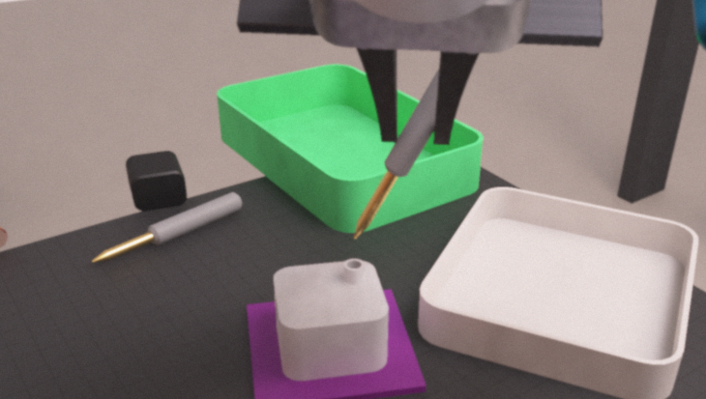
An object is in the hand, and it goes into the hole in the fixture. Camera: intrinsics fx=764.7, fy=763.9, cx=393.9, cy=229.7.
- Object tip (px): [354, 238]
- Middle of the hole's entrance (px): [354, 264]
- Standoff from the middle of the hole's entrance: 12.2 mm
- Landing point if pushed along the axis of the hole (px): [354, 261]
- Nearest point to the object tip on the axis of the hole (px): [354, 242]
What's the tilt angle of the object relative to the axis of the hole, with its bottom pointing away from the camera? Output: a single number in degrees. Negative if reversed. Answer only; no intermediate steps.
-11
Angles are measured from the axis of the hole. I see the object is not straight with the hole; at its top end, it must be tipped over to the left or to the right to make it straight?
It must be tipped to the left.
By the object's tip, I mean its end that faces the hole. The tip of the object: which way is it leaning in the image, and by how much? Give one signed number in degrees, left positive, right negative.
29°
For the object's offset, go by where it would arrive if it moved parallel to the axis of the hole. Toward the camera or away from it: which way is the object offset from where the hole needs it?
Away
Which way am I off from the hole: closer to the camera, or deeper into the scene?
Deeper into the scene.
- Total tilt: 31°
